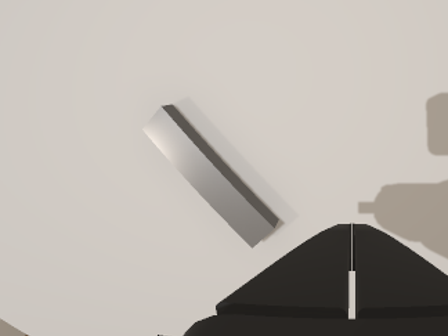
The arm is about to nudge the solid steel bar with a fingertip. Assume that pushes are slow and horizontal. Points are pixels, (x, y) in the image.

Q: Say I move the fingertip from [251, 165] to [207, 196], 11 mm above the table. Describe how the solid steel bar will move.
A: It slides, and turns clockwise by about 30° (seen from above).
